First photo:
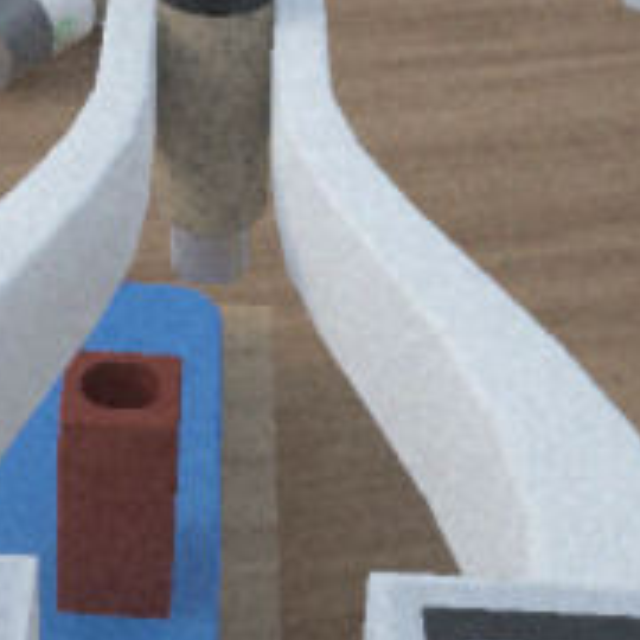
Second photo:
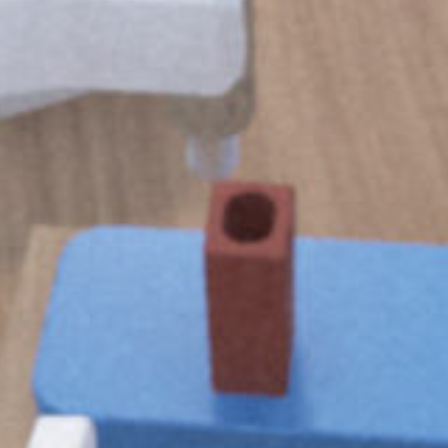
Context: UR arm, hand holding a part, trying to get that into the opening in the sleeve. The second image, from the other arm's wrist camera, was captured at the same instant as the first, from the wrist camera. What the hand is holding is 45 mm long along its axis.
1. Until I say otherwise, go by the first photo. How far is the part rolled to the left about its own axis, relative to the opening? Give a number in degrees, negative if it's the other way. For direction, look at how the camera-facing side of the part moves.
-4
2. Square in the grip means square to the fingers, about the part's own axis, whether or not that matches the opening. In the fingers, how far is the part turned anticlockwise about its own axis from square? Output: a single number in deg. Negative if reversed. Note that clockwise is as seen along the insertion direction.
4
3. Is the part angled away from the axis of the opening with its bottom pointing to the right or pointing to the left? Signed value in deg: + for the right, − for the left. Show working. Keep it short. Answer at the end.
Bottom at (209, 268)
30 mm back along its center line: (215, 6)
If it were straight, that would be at (224, 7)
The difference has a component of 8.5 px to the left
At about 11.04 px/mm, that's 8.5 / 11.04 = 0.8 mm
Its upper end leans asin(0.8 / 30) = 2° that way, so its bottom points to the right
Final answer: 2
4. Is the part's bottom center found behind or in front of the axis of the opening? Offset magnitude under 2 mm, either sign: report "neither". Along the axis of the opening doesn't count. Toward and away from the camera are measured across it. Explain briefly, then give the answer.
The first photo: bottom at (209, 268), opening at (122, 384)
The second photo: bottom at (213, 160), opening at (249, 217)
Let g be the gap along the axis, d the offset away from the first photo's camera, and s the offset to the right in the first photo
s ≈ 8.3 mm
In the first photo it looks 11.0 mm out along the axis: 0.71 g + 0.7 d - 0.02 s = 11.0
In the second photo it looks -3.7 mm across the axis (right is positive): 0.99 d - 0.11 s = -3.7
Solving: g = 18.5 mm, d = -2.8 mm
Final answer: in front
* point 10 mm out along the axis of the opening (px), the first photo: (124, 310)
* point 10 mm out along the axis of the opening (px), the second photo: (247, 160)
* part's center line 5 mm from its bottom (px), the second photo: (212, 127)
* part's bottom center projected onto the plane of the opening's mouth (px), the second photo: (219, 267)
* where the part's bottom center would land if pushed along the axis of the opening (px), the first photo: (201, 409)
